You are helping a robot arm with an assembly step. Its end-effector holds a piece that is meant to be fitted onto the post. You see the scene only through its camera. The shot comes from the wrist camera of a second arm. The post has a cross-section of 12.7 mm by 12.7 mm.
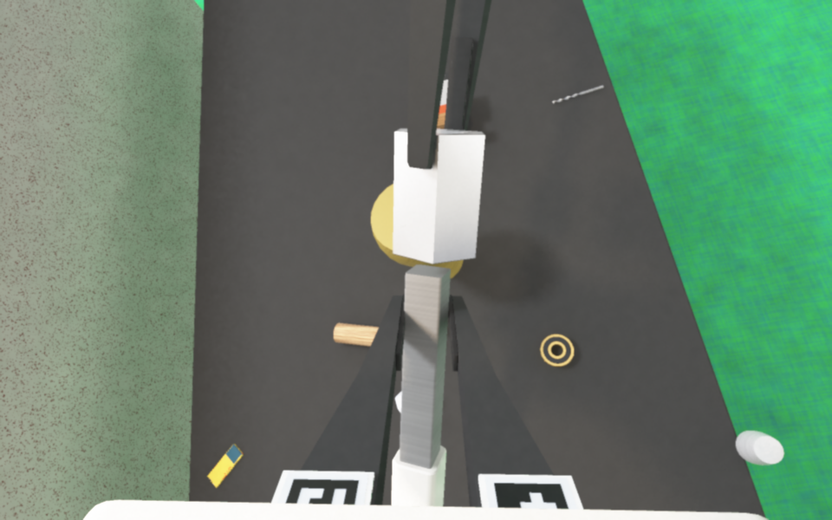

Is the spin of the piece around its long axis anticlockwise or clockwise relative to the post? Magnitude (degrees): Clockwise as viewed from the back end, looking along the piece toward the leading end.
clockwise, 14.9 degrees
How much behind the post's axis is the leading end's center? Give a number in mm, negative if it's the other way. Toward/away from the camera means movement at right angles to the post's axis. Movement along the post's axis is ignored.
-2
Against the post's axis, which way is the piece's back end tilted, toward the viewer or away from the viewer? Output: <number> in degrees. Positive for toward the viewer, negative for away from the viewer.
4.8
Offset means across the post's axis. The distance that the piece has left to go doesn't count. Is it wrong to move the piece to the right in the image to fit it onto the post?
Yes
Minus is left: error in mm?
2 mm
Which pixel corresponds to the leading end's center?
[434, 249]
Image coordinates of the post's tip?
[428, 270]
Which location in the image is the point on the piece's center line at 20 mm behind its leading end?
[437, 189]
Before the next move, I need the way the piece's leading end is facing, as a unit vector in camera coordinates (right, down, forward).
[-0.03, 0.94, 0.33]
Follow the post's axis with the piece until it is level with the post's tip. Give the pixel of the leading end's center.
[433, 273]
